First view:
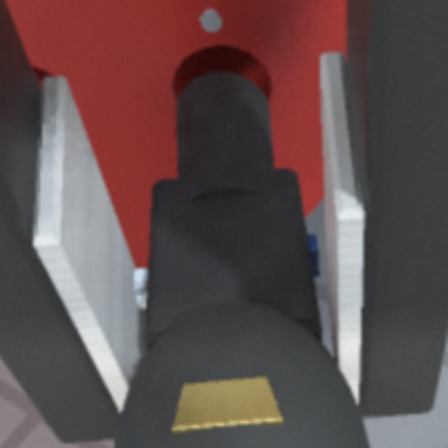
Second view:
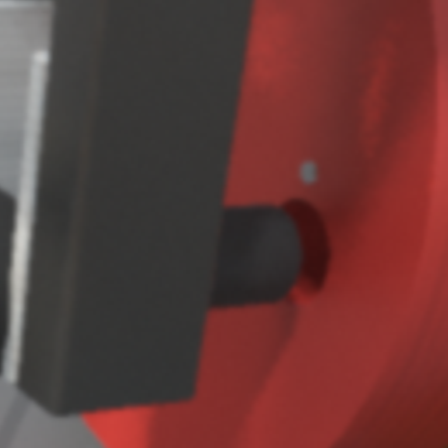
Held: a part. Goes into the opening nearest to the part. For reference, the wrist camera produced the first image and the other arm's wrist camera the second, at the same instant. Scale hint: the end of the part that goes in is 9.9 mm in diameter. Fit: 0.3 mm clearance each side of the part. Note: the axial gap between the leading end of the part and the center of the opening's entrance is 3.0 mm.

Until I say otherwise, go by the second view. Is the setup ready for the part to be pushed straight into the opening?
Yes. It's lined up and straight, so push it straight in.
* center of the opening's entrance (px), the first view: [222, 90]
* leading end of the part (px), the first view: [223, 111]
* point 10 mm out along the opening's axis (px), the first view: [226, 162]
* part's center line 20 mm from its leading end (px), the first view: [231, 266]
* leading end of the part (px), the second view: [272, 253]
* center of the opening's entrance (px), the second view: [296, 252]
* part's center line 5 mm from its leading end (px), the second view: [230, 257]
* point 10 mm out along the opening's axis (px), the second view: [214, 259]
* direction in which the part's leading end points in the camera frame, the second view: [0.87, -0.17, 0.46]
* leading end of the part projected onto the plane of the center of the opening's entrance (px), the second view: [296, 251]
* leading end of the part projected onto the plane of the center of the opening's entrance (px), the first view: [221, 89]
